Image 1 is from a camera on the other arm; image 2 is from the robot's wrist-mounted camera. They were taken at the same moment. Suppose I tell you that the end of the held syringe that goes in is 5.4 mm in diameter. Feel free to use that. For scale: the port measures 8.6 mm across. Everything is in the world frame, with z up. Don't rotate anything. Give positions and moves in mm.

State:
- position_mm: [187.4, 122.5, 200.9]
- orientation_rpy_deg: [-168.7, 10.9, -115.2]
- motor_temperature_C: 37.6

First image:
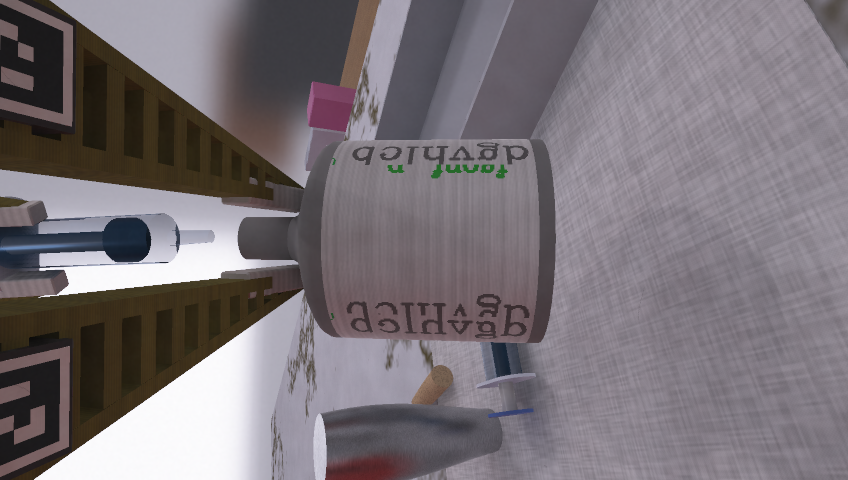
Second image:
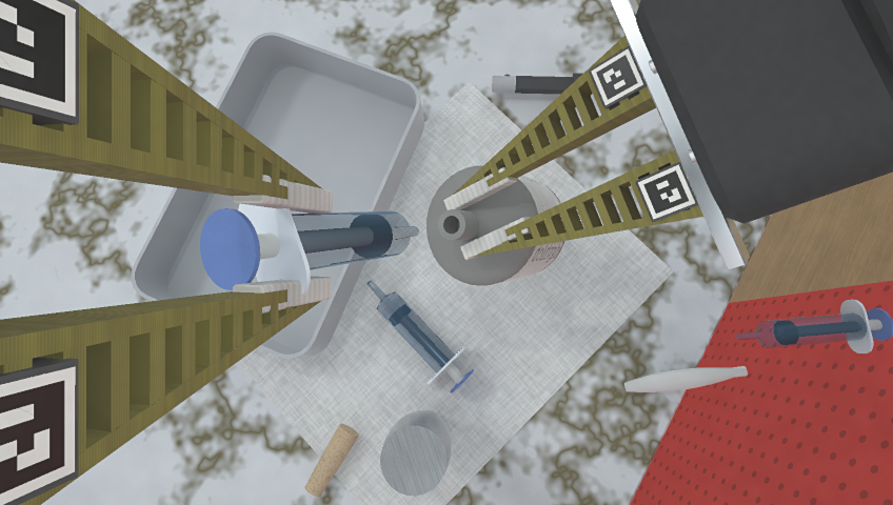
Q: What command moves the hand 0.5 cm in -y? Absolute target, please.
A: [187.4, 117.5, 200.9]

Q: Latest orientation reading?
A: [-168.7, 10.9, -115.2]
